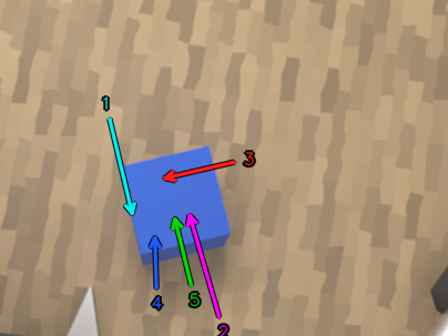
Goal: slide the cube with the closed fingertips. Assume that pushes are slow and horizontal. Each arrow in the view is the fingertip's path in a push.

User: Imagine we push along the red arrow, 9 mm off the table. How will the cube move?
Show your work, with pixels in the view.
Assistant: The push goes from [233, 162] to [165, 178].
In the view, it goes mostly left.
The center of mass is at [174, 208]. Projected to the push's height, it's at [173, 213].
The push's line passes above the center of mass.
Pushing left, above the center of mass, turns it counterclockwise.
Answer: It slides, and turns counterclockwise by about 45° (seen from above).
